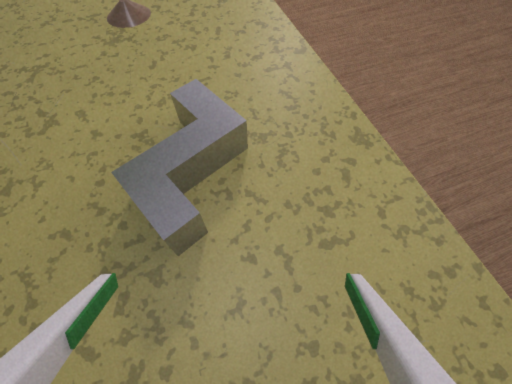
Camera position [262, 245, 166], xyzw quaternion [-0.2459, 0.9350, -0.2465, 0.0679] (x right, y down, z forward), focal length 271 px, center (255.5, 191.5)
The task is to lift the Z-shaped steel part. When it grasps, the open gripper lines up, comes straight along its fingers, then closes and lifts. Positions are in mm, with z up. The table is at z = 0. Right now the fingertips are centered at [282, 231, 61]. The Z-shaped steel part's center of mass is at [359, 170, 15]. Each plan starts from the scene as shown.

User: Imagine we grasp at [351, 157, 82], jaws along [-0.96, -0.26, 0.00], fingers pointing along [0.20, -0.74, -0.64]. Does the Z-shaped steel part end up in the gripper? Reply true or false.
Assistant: false

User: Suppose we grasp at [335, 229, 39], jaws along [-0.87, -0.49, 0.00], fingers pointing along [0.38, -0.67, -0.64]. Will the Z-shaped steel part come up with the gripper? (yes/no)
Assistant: no

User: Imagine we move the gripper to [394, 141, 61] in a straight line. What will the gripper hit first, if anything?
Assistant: Nothing
